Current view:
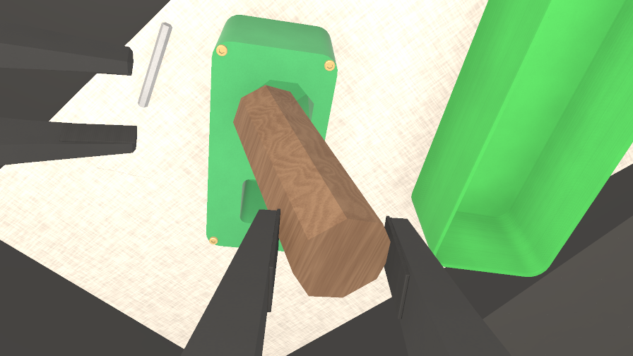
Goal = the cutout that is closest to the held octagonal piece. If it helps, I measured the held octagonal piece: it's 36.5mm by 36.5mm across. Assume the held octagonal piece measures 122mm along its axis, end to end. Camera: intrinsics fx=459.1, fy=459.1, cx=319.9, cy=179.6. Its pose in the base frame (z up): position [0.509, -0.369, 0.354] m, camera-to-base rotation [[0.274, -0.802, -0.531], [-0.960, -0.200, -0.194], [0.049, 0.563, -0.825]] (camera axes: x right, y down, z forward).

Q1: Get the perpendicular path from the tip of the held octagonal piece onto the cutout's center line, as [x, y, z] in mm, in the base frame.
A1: [-1.4, -7.4, 0.0]

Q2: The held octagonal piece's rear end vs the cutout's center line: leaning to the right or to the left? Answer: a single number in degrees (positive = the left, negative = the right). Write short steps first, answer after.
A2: Tip at (267, 117)
50 mm back along its center line: (291, 161)
If it were straight, that would be at (262, 163)
The difference has a component of 28.1 px to the right
At about 2.06 px/mm, that's 28.1 / 2.06 = 13.6 mm
Its rear end leans asin(13.6 / 50) = 16° that way, so its tip points to the left
Answer: -16

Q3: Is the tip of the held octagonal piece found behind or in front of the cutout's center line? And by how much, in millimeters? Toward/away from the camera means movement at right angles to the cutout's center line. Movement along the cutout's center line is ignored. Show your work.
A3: Tip at (267, 117), cutout at (280, 111)
Gap along the axis ≈ 13.9 mm
Pushed straight in, it lands at (268, 106)
Its miss has a component of 3.8 px toward the viewer
Scale that way ≈ 1.51 px/mm
Offset = 3.8 / 1.51 = 2.5 mm
Answer: 2.5 mm in front

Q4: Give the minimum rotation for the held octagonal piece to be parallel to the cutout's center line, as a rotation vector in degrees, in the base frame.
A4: [-15, -4, 0]

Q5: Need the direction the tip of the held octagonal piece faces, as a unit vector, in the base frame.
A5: [-0.07, 0.26, -0.96]

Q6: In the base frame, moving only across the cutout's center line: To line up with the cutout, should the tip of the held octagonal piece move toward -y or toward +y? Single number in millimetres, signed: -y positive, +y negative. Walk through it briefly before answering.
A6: Move to the right ≈ 7.2 mm, along [0.15, -0.99, 0.00]
Move away from the viewer ≈ 2.5 mm, along [-0.99, -0.15, 0.00]
y: 7.2 × -0.99 + 2.5 × -0.15 = -7.5 mm
Answer: +7.5

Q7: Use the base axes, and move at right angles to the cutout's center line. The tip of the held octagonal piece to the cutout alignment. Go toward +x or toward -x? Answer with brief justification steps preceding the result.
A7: Move to the right ≈ 7.2 mm, along [0.15, -0.99, 0.00]
Move away from the viewer ≈ 2.5 mm, along [-0.99, -0.15, 0.00]
x: 7.2 × 0.15 + 2.5 × -0.99 = -1.4 mm
Answer: -x

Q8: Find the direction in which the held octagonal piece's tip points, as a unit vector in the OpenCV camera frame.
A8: [-0.32, -0.54, 0.78]

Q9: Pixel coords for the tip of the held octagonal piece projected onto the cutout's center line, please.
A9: (279, 122)
